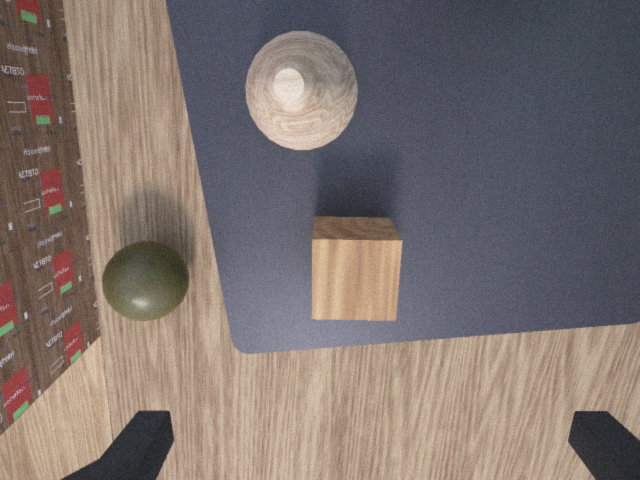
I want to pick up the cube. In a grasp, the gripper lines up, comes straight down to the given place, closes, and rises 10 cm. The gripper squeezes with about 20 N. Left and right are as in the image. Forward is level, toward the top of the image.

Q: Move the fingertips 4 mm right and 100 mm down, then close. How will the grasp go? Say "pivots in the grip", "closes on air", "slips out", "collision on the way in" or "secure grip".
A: secure grip
